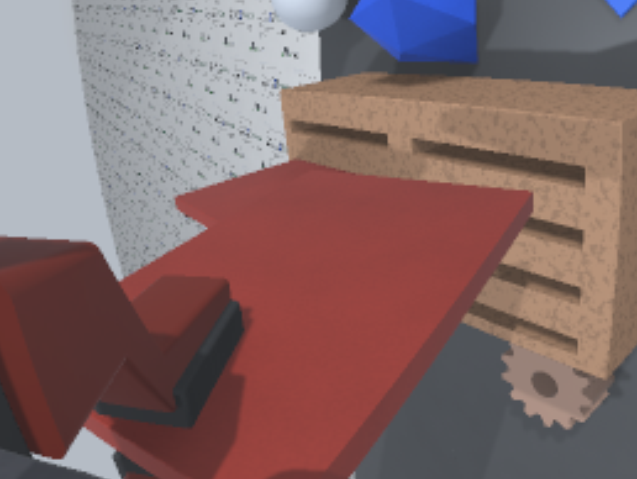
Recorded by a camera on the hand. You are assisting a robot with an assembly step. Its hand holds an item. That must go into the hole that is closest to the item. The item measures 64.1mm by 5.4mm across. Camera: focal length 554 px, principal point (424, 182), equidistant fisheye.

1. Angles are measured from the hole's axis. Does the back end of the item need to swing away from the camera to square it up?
Yes

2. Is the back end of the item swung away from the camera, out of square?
No

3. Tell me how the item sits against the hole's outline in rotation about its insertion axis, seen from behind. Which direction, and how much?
Clockwise, 1.8 degrees

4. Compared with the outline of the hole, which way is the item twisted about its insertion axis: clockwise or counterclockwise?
It's twisted clockwise.

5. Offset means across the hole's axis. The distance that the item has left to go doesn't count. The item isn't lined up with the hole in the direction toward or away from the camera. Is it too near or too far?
Too far

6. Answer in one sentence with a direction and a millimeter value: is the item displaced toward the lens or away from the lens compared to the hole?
It is displaced 2.0 mm away from the lens.

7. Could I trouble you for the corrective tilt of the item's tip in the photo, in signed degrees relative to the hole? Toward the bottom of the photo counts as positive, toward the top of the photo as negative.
+9.6°

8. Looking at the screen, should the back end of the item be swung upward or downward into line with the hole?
upward
